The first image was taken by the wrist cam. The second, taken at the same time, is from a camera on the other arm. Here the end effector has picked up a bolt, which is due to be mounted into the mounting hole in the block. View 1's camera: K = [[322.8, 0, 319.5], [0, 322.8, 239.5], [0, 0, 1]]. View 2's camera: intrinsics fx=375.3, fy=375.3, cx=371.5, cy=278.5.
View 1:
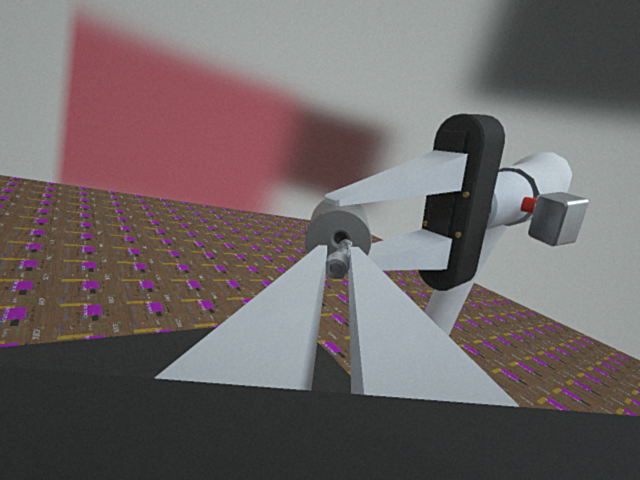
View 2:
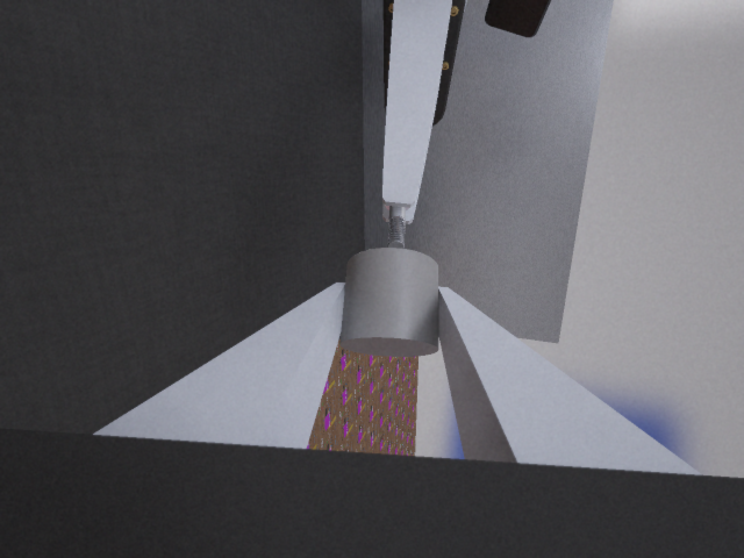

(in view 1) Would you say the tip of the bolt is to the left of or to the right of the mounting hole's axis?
right

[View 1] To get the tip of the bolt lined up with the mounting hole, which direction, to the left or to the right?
left

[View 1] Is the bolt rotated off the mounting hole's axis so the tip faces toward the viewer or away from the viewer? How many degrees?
0 deg

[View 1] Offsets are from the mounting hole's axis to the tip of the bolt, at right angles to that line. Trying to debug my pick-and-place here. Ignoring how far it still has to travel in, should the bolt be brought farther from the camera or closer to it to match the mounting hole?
Closer

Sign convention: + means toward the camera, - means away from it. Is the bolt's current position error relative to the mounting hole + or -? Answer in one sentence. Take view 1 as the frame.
The error is -.

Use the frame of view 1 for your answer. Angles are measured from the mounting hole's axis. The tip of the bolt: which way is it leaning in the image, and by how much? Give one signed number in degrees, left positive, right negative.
-9°

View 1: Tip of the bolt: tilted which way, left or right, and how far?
9° to the right
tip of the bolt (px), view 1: [346, 245]
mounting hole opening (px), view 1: [340, 239]
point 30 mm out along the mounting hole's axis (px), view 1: [339, 259]
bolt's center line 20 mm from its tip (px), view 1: [340, 258]
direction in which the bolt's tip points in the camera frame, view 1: [0.23, -0.34, 0.91]
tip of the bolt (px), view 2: [396, 246]
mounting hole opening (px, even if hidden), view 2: [396, 265]
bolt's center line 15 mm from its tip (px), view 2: [397, 220]
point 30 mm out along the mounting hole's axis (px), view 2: [399, 208]
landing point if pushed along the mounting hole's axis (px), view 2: [395, 262]
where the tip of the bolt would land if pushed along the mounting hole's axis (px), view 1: [345, 240]

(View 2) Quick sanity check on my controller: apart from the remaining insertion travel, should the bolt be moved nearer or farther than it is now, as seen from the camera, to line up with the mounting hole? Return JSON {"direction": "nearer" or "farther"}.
{"direction": "farther"}

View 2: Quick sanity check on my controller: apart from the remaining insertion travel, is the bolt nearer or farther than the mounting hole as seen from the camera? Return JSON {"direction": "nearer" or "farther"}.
{"direction": "nearer"}
